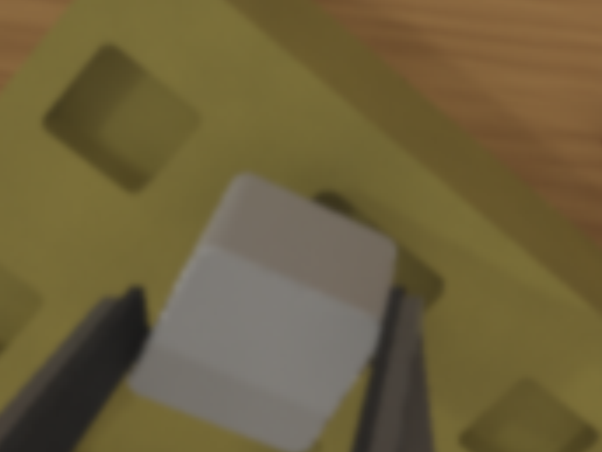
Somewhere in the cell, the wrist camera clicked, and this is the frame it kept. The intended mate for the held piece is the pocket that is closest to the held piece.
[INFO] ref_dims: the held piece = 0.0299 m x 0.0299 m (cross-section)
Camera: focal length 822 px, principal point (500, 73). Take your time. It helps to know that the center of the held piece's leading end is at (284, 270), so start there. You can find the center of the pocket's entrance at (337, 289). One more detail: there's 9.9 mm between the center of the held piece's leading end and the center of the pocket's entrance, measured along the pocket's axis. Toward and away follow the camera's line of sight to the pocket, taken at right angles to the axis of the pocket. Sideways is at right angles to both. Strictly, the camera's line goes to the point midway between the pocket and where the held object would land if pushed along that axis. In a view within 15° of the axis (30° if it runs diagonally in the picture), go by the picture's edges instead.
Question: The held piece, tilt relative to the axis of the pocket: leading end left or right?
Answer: Left

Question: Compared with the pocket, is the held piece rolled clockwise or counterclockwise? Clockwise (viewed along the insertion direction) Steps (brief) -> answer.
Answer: Across its leading end, its midline runs from (206, 235) to (358, 303)
Matched to the pocket, that would run from (215, 223) to (349, 314)
So it's rolled about 12° counterclockwise
Answer: Counterclockwise

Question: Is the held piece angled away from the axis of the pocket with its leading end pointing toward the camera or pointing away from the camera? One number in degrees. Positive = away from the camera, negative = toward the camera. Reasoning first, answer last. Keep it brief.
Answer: Leading end at (284, 270)
20 mm back along its center line: (258, 349)
If it were straight, that would be at (250, 338)
The difference has a component of 8.0 px away from the camera
At about 5.7 px/mm, that's 8.0 / 5.7 = 1.4 mm
Its tail end leans asin(1.4 / 20) = 4° that way, so its leading end points toward the camera
Answer: -4

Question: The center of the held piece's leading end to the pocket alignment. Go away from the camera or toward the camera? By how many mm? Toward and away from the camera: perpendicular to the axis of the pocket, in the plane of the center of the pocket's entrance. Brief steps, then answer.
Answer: Leading end at (284, 270), pocket at (337, 289)
Gap along the axis ≈ 9.9 mm
Pushed straight in, it lands at (297, 242)
Its miss has a component of 29.3 px toward the camera
Scale that way ≈ 4.76 px/mm
Offset = 29.3 / 4.76 = 6.2 mm
Answer: Away, 6.2 mm

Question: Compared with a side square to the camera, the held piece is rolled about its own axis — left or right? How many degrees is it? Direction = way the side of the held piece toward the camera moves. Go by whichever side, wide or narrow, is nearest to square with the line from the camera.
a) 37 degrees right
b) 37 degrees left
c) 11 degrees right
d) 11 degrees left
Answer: c

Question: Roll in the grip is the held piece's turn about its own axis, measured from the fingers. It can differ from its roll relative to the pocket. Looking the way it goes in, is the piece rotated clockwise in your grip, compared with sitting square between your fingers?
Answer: Yes
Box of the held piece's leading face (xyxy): [172, 170, 397, 359]
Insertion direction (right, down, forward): [0.00, -0.28, 0.96]
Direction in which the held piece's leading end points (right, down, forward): [-0.05, -0.38, 0.92]
